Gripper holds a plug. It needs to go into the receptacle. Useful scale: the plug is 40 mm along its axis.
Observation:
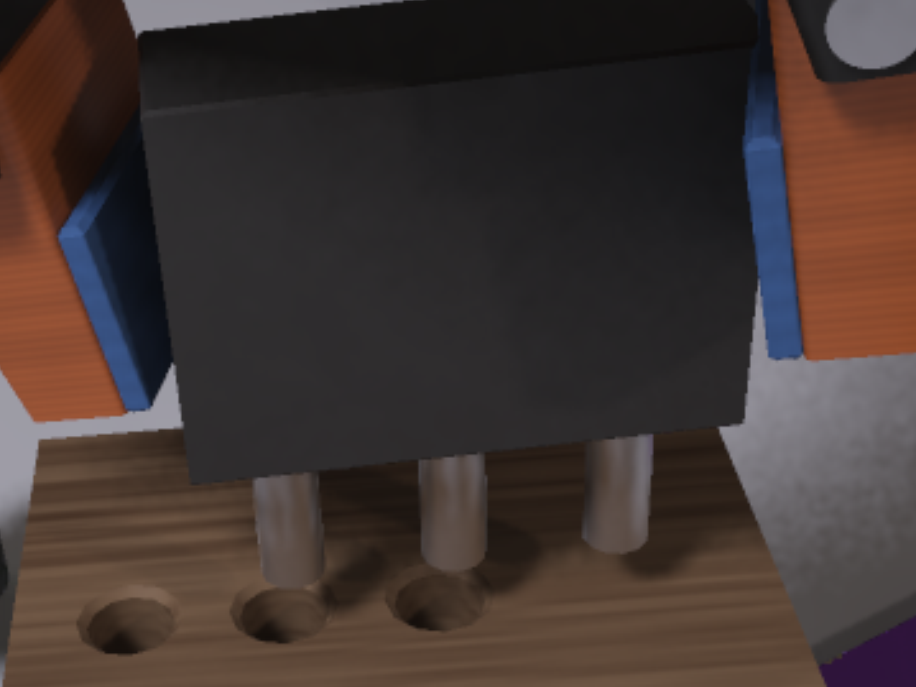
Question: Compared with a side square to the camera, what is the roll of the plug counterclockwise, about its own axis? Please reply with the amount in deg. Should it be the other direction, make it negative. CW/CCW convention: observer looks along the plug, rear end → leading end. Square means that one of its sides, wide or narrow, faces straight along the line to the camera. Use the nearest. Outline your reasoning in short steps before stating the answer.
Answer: Across its leading end, its midline runs from (264,571) to (644,530)
Square to the camera, that would run from (264,554) to (649,547)
So it's rolled about 8° counterclockwise
Answer: 8
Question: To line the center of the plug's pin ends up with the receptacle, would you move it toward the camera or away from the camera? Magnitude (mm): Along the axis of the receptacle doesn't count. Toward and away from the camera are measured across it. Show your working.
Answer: Leading end at (453,551), receptacle at (283,607)
Gap along the axis ≈ 5.3 mm
Pushed straight in, it lands at (455,605)
Its miss has a component of 7.3 px toward the camera
Scale that way ≈ 8.47 px/mm
Offset = 7.3 / 8.47 = 0.9 mm
Answer: Away, 0.9 mm
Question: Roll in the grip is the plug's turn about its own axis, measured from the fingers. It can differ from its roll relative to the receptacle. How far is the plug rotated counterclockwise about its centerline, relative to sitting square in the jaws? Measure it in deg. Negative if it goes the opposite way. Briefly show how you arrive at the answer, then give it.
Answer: Across its leading end, its midline runs from (264,571) to (644,530)
Square in the fingers, that would run from (270,532) to (649,570)
So it's rolled about 19° counterclockwise
Answer: 19
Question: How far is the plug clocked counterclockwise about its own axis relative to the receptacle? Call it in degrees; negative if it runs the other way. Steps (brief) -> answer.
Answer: Across its leading end, its midline runs from (264,571) to (644,530)
Matched to the receptacle, that would run from (264,566) to (646,536)
So it's rolled about 3° counterclockwise
Answer: 3
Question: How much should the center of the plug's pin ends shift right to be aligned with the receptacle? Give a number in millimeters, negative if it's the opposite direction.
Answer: -13.1
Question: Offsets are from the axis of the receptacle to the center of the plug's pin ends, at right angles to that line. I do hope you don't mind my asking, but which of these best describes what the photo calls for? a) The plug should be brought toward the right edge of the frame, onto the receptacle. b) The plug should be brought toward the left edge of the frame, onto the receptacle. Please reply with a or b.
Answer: b
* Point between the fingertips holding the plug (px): (466,293)
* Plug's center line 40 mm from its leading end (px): (442,34)
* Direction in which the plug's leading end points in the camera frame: [0.10, 0.80, 0.59]
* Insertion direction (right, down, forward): [0.10, 0.80, 0.59]
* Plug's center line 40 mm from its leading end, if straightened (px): (442,34)
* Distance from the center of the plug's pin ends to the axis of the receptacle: 13.1 mm
